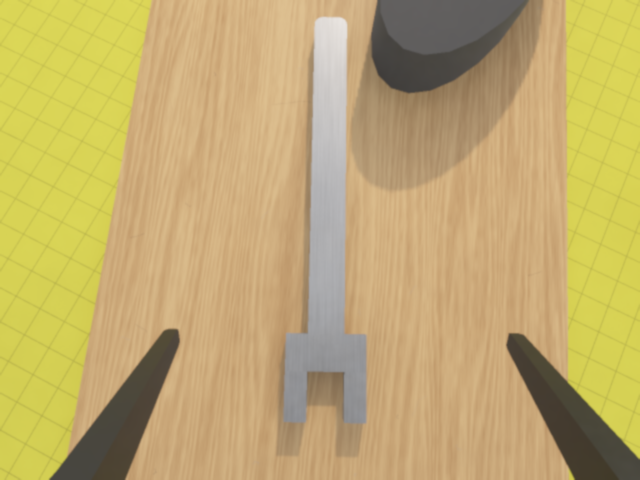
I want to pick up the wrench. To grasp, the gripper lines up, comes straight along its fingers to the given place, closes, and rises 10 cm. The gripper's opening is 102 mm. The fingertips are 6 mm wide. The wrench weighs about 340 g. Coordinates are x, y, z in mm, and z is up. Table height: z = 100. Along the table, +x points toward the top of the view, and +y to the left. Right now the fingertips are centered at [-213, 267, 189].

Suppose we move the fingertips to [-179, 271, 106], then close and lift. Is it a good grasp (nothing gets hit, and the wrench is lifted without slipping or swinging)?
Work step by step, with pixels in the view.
Open fingertips: [223, 261] and [425, 263]
Their height above the table: 6 mm
Way in: clear.
The fingers overlap it by 8 mm from their tips.
Width at the pads: 16 mm
Once gripped, the pads press on it head-on.
Weight: about 340 g
Center of mass: [327, 224]
The pads can hold that.
Answer: Yes
